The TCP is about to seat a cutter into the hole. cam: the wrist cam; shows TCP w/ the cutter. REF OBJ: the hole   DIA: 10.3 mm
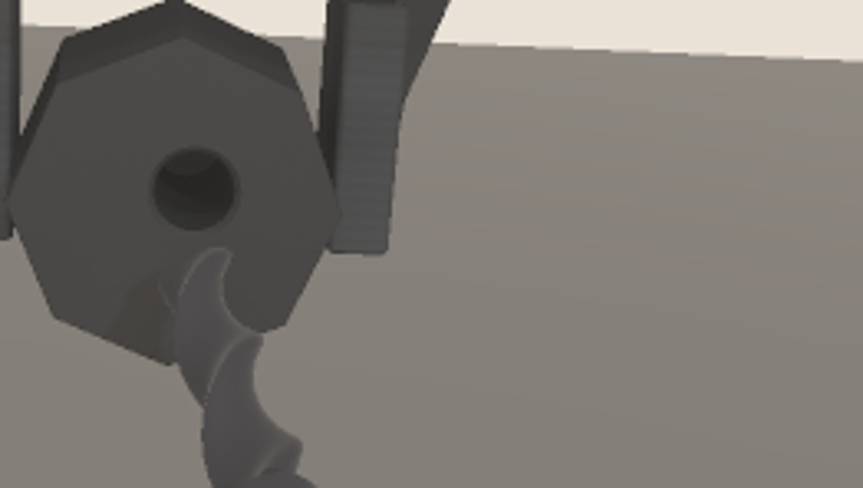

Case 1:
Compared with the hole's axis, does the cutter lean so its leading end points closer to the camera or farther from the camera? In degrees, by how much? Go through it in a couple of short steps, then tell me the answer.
Leading end at [194, 269]
50 mm back along its center line: [257, 466]
If it were straight, that would be at [216, 437]
The difference has a component of 35.9 px farther from the camera
At about 9.46 px/mm, that's 35.9 / 9.46 = 3.8 mm
Its tail end leans asin(3.8 / 50) = 4° that way, so its leading end points closer to the camera
Final answer: 4° closer

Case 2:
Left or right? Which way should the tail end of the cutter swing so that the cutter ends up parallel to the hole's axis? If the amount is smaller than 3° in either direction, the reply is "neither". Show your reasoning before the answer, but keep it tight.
Leading end at [194, 269]
50 mm back along its center line: [257, 466]
If it were straight, that would be at [216, 437]
The difference has a component of 37.2 px right
At about 10.42 px/mm, that's 37.2 / 10.42 = 3.6 mm
Its tail end leans asin(3.6 / 50) = 4° that way, so its leading end points left
Final answer: Left

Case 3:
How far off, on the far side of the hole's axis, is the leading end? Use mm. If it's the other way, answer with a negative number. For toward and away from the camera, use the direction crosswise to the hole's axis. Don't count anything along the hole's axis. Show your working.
Leading end at [194, 269], hole at [194, 193]
Gap along the axis ≈ 11.9 mm
Pushed straight in, it lands at [190, 239]
Its miss has a component of 45.4 px farther from the camera
Scale that way ≈ 7.62 px/mm
Offset = 45.4 / 7.62 = 6.0 mm
Final answer: 6.0

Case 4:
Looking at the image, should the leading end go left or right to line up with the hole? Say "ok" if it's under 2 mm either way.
ok

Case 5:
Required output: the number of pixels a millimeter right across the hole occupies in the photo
7.9

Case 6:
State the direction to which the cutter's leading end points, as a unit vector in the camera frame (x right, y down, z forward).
[-0.13, -0.49, 0.86]

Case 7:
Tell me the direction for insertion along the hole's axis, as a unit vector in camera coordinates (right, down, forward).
[-0.05, -0.44, 0.90]

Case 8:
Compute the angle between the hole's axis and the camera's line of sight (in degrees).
16

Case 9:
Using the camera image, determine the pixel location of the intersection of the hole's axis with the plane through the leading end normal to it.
[198, 220]
